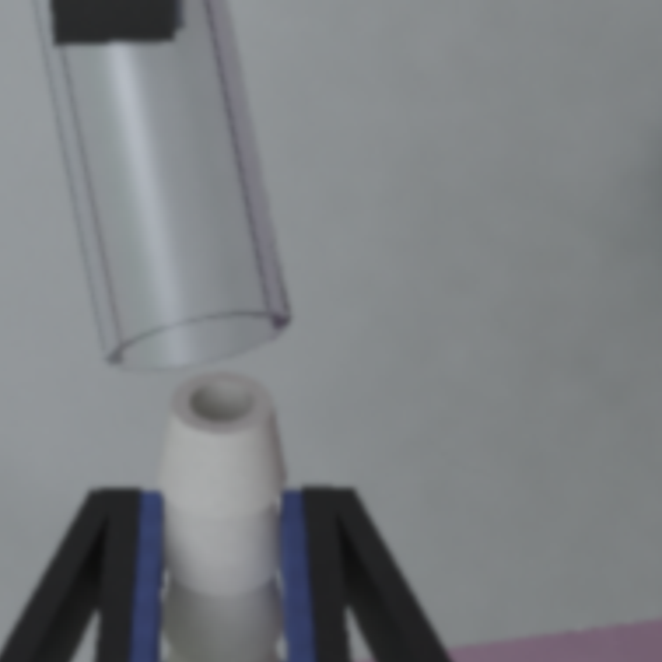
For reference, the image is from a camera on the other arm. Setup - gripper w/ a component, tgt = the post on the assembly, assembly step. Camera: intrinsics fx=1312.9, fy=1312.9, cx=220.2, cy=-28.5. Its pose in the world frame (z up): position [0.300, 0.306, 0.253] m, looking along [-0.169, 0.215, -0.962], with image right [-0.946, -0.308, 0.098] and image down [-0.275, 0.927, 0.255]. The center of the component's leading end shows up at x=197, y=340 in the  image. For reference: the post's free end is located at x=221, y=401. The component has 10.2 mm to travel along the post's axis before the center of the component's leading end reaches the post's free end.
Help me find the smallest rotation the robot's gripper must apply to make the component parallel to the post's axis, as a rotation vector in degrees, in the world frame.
[-18, -6, -9]
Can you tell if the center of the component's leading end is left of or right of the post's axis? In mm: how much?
Left, 2 mm
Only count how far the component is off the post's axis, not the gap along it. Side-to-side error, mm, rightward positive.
-2 mm
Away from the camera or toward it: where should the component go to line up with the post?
Away from it
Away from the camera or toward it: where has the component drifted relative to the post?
Toward it
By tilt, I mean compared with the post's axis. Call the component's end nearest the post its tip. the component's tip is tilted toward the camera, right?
yes
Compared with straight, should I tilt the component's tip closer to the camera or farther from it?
Farther from the camera.
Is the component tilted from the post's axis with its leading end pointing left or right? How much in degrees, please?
Right, 10.9 degrees
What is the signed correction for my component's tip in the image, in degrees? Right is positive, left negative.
-10.9°
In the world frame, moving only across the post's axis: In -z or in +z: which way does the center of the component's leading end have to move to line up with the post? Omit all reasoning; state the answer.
-z
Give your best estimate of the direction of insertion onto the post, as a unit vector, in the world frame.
[-0.32, 0.95, -0.04]
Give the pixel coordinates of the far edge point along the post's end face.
x=221, y=371
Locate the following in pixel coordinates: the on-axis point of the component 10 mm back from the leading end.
x=167, y=185
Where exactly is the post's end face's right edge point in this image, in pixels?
x=273, y=401
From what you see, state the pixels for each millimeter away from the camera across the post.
8.5
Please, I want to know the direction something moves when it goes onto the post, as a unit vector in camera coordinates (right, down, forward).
[0.00, 0.96, 0.29]
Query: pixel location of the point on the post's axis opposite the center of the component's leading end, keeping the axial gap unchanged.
x=221, y=275
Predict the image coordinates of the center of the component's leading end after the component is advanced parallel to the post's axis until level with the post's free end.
x=199, y=475
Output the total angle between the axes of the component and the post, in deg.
21.1 degrees
